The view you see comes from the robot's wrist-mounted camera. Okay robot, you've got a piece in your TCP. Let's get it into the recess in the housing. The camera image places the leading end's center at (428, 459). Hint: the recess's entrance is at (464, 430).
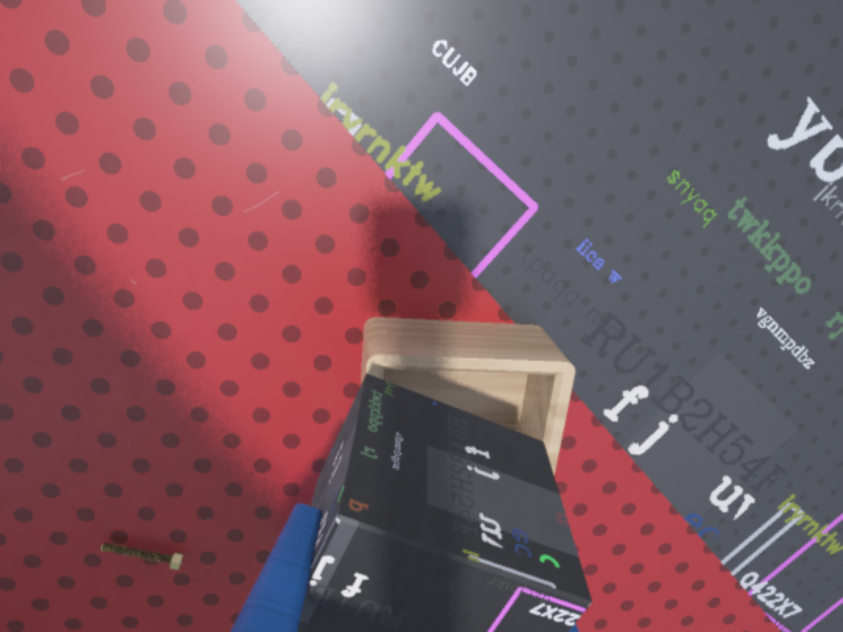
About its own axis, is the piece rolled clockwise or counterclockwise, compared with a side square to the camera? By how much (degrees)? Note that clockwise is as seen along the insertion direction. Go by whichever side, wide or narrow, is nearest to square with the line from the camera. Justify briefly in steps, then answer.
Across its leading end, its midline runs from (343, 428) to (509, 489)
Square to the camera, that would run from (338, 459) to (519, 459)
So it's rolled about 24° clockwise
Answer: Clockwise, 24°

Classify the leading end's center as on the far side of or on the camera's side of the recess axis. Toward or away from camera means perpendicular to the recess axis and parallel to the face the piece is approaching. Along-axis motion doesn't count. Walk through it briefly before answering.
Leading end at (428, 459), recess at (464, 430)
Gap along the axis ≈ 24.7 mm
Pushed straight in, it lands at (420, 418)
Its miss has a component of 23.5 px towards the camera
Scale that way ≈ 2.44 px/mm
Offset = 23.5 / 2.44 = 9.6 mm
Answer: Camera's side

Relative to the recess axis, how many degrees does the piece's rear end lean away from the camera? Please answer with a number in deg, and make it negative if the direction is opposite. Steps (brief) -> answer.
If it were straight, the piece would be seen about 35° from end-on
It's seen about 37° from end-on
Its rear end leans 37 - 35 = 2° away from the camera, so its leading end points towards the camera
Answer: +2

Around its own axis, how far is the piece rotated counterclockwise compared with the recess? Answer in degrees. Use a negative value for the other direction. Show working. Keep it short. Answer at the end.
Across its leading end, its midline runs from (343, 428) to (509, 489)
Matched to the recess, that would run from (337, 451) to (518, 466)
So it's rolled about 18° clockwise
Answer: -18

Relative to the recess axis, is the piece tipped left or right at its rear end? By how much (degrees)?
Left, 8°

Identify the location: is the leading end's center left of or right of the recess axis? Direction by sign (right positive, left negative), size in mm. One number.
-14.1

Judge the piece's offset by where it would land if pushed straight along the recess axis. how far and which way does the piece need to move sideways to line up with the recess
14.1 mm right

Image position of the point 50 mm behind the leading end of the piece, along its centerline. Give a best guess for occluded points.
(429, 591)

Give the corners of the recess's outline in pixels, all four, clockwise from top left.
(384, 371), (557, 377), (537, 483), (375, 482)

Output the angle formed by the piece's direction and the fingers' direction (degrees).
0°

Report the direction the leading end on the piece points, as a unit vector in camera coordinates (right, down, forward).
[0.01, -0.41, 0.91]

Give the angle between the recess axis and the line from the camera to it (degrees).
33°

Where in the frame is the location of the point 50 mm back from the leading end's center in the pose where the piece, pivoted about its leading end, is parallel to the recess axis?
(455, 581)
